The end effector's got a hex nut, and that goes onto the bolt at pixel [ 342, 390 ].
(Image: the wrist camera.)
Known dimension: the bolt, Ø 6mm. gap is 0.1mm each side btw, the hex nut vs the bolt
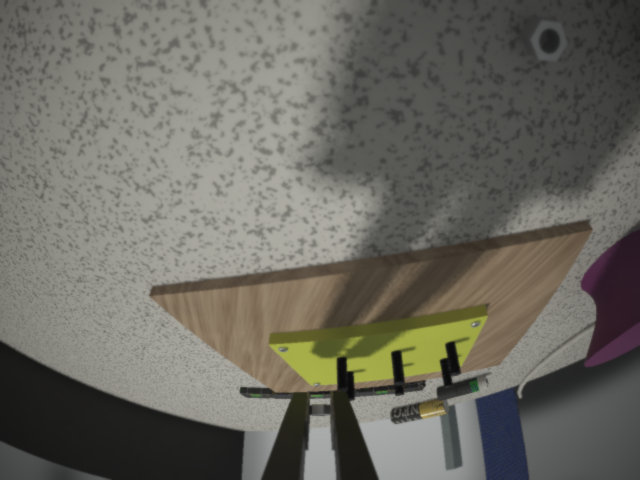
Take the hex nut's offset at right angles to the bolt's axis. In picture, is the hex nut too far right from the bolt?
No

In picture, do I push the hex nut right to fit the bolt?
Yes

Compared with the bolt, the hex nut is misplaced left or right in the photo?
Left
